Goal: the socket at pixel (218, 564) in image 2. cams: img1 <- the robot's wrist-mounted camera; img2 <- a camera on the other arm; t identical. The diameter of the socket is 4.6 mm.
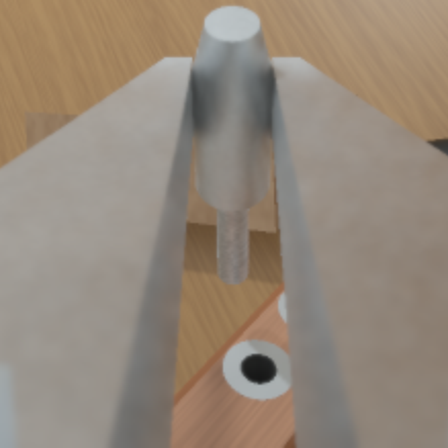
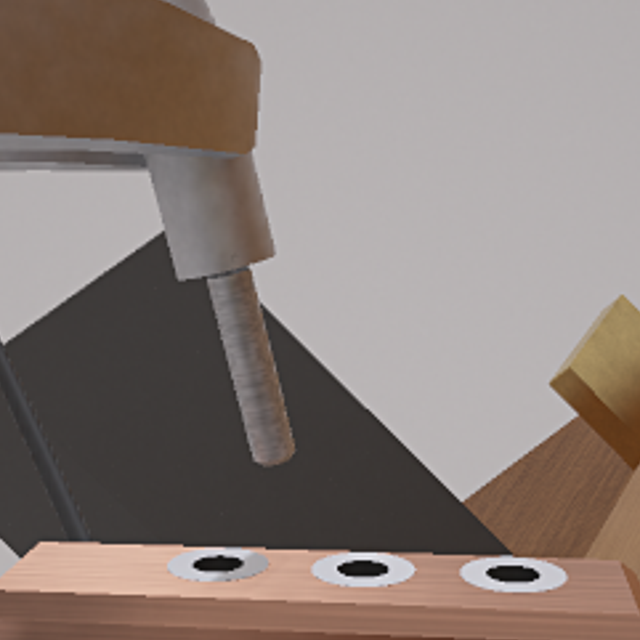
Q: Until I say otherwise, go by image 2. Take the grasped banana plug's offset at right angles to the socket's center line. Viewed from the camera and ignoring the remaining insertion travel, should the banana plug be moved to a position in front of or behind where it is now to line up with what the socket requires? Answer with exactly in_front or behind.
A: in_front
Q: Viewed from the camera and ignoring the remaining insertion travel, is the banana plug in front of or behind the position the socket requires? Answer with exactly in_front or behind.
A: behind
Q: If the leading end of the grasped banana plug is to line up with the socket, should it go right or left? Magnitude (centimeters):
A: left, 0.56 cm
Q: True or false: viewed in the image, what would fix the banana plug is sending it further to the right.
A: False
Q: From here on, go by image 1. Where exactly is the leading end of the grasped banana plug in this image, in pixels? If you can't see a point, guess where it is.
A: (232, 274)
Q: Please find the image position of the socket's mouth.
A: (258, 368)
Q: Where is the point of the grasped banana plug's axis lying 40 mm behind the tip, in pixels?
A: (232, 38)
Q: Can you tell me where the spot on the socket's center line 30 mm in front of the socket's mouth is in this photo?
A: (284, 173)
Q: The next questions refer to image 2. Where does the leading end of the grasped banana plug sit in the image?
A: (276, 460)
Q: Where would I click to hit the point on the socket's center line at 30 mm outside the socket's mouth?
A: (204, 212)
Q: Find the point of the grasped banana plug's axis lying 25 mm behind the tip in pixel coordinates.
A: (206, 184)
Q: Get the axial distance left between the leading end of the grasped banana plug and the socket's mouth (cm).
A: 0.77 cm
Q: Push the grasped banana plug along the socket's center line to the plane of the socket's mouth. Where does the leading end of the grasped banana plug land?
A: (277, 539)
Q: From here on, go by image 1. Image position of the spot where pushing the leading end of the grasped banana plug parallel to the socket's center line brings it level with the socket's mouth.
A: (228, 318)
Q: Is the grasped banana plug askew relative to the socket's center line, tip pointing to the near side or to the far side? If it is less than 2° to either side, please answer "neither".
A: far side
